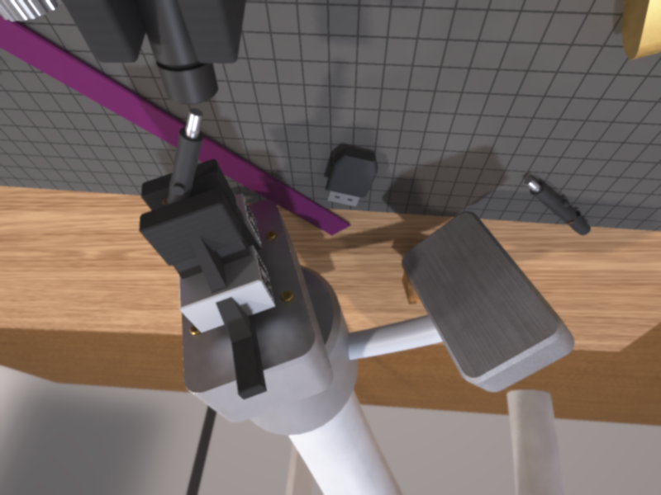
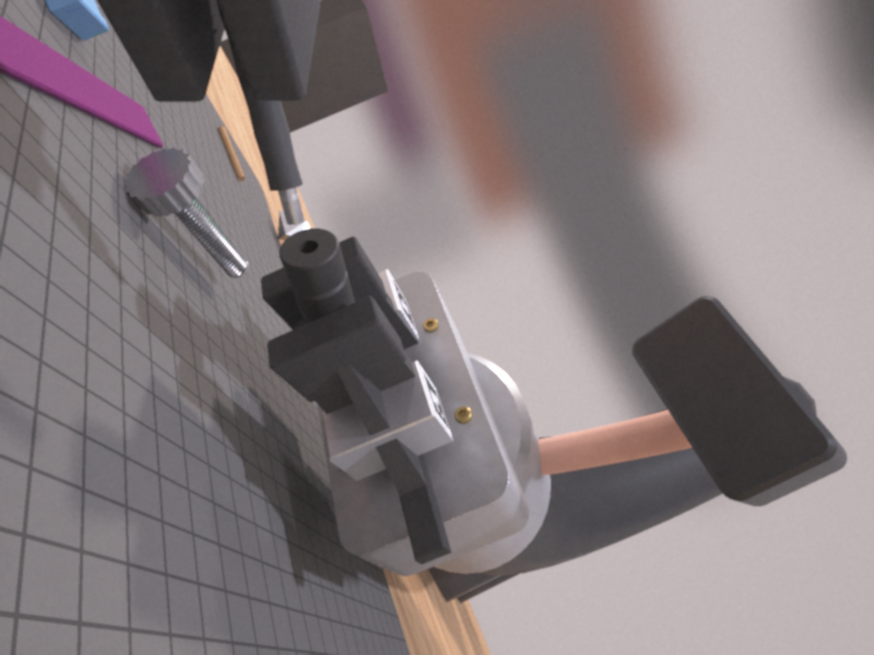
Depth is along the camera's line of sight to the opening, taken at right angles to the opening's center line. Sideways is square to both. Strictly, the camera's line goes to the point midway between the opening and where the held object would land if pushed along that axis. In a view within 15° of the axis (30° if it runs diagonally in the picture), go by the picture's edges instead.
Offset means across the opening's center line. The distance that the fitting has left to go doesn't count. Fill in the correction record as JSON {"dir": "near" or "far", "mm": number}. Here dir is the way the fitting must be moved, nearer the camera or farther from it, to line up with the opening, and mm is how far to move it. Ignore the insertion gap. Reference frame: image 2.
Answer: {"dir": "near", "mm": 1.0}
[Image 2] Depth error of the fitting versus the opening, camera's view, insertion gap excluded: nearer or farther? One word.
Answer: farther
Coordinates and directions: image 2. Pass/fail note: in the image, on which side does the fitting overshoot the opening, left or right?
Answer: Left
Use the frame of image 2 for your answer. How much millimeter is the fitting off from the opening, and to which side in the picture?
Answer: 0.8 mm to the left
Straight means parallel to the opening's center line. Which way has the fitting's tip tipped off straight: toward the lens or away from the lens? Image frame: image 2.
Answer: Toward the lens, by 23°.
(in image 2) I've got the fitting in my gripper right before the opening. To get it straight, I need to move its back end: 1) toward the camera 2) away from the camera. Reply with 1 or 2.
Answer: 1
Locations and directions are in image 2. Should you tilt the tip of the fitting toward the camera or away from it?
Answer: away
